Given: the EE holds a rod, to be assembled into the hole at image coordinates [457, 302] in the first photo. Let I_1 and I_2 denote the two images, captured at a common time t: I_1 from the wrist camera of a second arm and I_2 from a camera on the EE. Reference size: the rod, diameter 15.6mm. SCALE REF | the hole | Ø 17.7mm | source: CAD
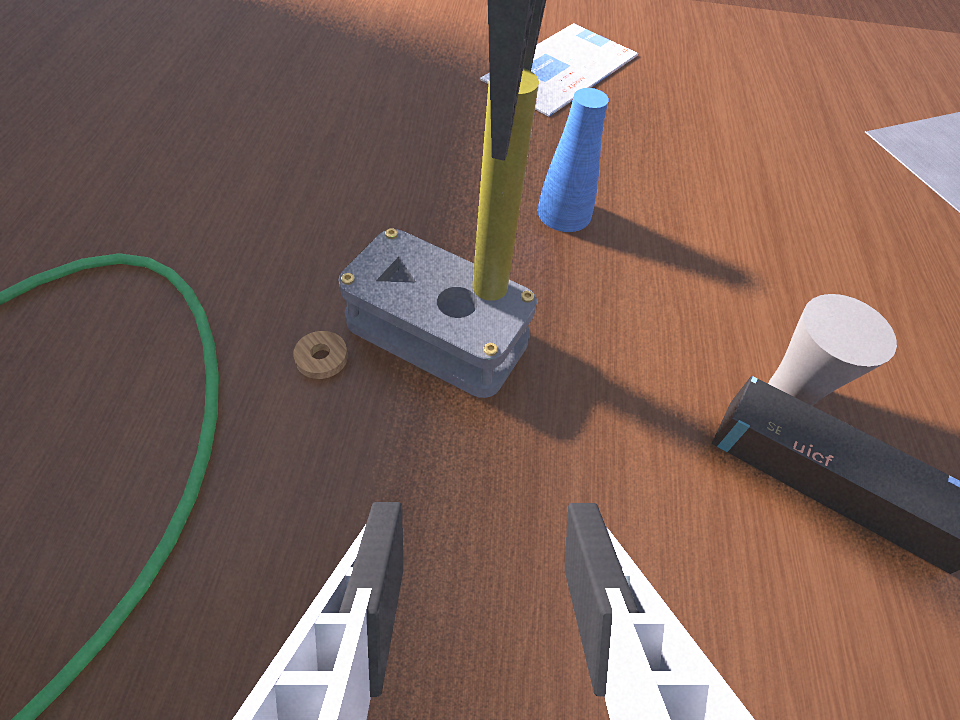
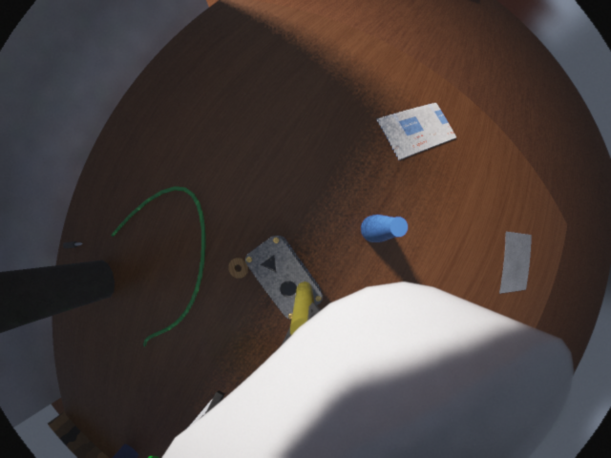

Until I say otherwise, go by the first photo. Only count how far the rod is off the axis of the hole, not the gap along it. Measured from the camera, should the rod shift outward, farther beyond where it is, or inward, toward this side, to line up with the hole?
Inward

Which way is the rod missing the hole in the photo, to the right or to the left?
It's missing it to the right.
